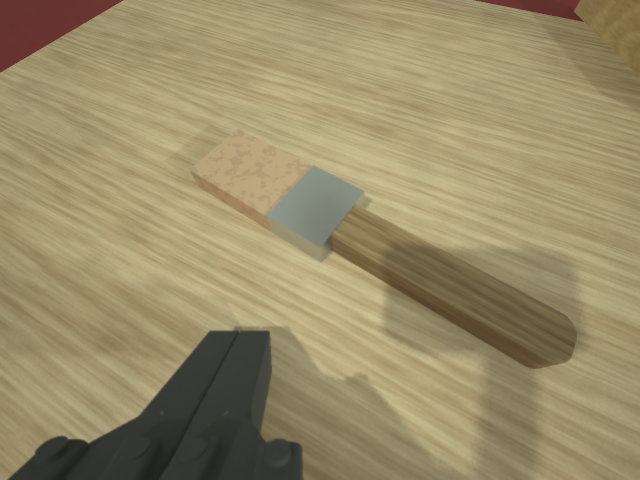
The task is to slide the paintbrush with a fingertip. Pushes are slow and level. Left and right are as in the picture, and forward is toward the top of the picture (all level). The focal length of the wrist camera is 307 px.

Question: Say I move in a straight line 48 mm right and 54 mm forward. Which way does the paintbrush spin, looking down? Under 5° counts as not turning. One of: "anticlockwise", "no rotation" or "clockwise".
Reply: anticlockwise

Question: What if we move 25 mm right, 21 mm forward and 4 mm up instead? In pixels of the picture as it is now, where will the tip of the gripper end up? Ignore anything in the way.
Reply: [317, 286]

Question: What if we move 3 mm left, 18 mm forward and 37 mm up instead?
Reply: [203, 254]

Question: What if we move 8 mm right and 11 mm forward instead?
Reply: [267, 319]
